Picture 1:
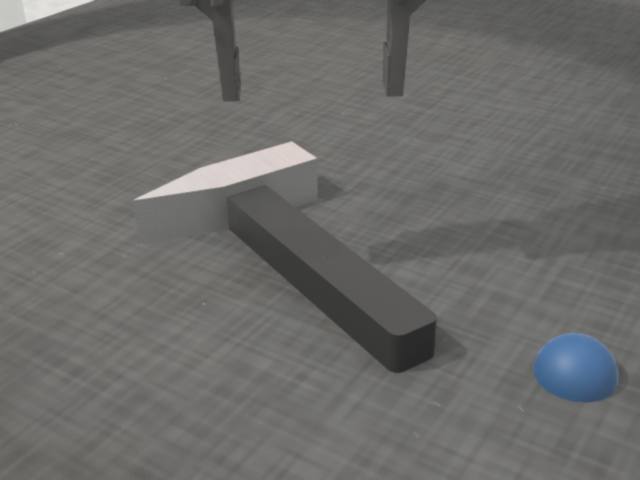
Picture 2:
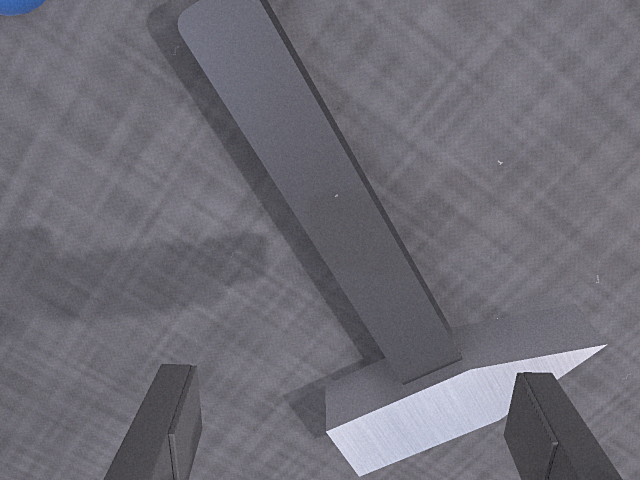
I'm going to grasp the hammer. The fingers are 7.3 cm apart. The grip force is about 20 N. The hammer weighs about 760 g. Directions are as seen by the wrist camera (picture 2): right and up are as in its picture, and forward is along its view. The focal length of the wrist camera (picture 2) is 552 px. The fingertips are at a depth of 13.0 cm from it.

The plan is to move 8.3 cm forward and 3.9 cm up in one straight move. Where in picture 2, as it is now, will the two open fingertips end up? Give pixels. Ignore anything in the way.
(248, 235) and (436, 240)

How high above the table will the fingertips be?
1.8 cm

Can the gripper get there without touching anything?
Yes

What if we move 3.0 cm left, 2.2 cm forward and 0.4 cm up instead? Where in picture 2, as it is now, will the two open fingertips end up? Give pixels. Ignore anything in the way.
(110, 360) and (375, 366)

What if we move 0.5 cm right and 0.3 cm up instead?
(221, 384) and (530, 391)
